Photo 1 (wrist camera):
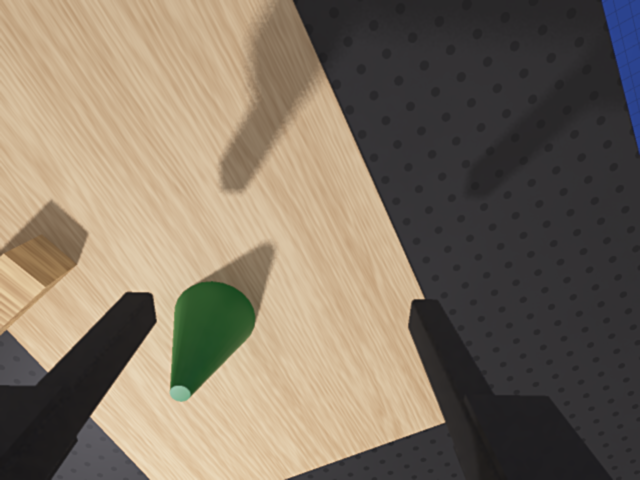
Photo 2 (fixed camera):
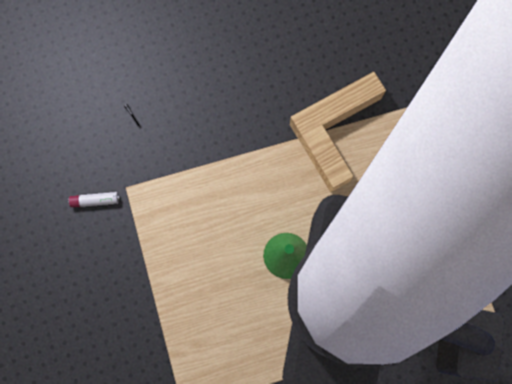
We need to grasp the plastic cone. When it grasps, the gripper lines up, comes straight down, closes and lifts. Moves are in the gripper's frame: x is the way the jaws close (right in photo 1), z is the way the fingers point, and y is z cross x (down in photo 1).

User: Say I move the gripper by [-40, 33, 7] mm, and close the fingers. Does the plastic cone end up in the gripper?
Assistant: Yes.

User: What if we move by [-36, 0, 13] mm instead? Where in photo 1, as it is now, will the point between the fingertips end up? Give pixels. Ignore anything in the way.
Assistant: [197, 291]

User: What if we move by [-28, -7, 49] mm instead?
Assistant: [233, 241]

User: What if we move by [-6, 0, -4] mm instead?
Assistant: [265, 316]

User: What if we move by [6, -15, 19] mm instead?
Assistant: [301, 254]

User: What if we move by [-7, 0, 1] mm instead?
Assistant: [264, 309]
